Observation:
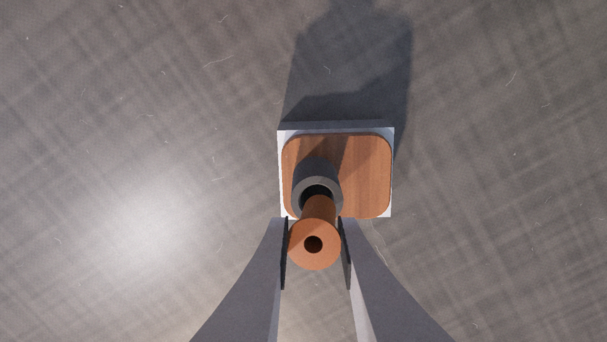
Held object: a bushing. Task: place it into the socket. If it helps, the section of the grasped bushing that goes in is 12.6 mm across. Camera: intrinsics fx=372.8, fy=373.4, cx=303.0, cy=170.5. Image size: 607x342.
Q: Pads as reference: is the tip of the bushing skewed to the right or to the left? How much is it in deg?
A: Right, 6.0 degrees
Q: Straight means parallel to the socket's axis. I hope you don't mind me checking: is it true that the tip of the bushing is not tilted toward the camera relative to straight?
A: Yes
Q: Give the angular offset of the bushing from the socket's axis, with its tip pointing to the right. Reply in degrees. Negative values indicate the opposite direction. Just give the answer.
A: 5.5
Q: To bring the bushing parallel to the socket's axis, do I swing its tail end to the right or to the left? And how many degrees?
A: Right, 5.5 degrees
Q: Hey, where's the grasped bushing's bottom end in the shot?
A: [319, 210]
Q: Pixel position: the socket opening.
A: [317, 201]
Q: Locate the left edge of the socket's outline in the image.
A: [300, 202]
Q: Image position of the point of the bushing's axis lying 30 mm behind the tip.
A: [313, 241]
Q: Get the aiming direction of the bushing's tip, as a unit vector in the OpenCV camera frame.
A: [0.10, -0.22, 0.97]
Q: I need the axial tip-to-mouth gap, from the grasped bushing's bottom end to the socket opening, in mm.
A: 8.6 mm
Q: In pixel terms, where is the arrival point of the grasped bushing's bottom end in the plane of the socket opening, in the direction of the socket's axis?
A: [318, 201]
